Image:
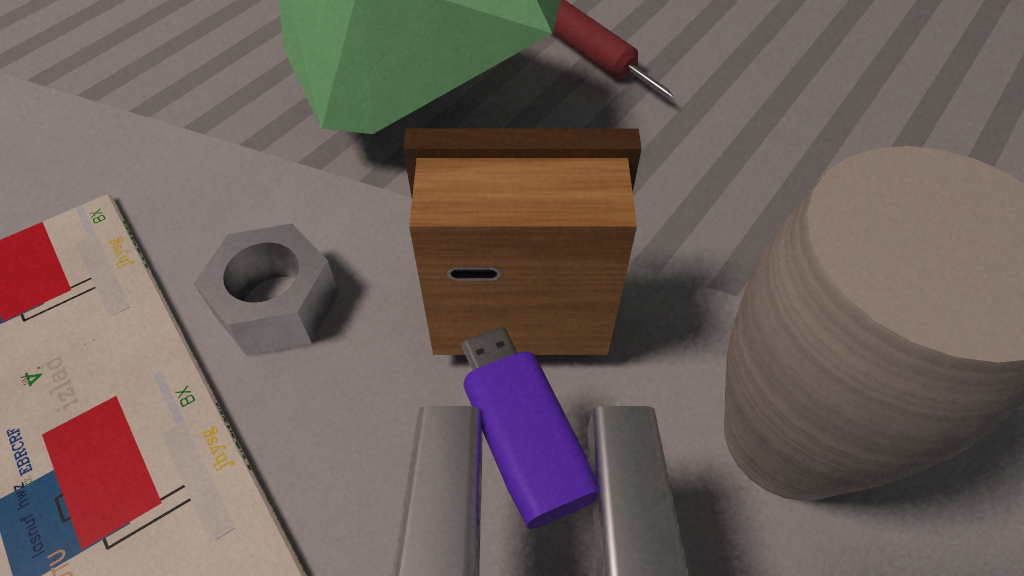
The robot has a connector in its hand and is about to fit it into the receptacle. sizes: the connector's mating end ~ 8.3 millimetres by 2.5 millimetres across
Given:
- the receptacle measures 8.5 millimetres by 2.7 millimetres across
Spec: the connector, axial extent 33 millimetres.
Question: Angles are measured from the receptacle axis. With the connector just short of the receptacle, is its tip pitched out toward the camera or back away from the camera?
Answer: Back away from the camera

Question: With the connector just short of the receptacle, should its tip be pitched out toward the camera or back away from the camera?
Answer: Out toward the camera

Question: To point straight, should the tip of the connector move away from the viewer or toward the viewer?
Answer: toward

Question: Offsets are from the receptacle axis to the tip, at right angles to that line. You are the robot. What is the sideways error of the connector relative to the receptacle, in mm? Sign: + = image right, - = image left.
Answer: +2.0 mm

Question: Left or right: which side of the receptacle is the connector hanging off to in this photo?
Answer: right

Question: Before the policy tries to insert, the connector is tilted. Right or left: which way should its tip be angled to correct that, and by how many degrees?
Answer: Right, 23 degrees
